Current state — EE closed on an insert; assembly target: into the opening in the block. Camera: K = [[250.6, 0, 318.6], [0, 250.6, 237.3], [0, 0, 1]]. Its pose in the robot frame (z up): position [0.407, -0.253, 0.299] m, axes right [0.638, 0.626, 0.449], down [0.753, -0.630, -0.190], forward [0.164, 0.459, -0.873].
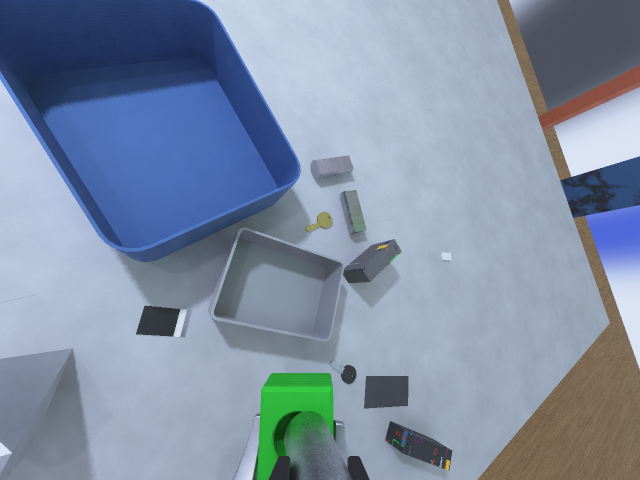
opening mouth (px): (296, 439)
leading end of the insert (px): (307, 436)
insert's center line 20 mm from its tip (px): (313, 459)
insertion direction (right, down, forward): [0.00, 0.23, 0.97]
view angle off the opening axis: 26°
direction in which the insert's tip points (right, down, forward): [-0.19, 0.22, 0.96]
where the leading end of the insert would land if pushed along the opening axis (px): (307, 433)
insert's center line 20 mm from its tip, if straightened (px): (305, 460)
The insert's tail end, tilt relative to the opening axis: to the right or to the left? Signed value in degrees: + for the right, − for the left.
11
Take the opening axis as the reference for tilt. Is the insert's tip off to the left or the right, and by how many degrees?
The left, 11°
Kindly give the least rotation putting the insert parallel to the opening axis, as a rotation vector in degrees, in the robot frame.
[8, -8, 0]
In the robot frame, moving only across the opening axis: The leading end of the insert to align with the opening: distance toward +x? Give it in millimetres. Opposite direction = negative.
-1.8
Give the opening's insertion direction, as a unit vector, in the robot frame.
[0.33, 0.30, -0.89]
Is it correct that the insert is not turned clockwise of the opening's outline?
No
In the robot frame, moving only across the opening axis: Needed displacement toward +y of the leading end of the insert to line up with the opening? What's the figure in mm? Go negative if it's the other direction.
-5.7
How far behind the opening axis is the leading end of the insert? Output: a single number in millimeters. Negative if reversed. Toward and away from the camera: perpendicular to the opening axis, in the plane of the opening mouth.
-3.6
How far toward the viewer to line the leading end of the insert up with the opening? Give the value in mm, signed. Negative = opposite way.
-3.6
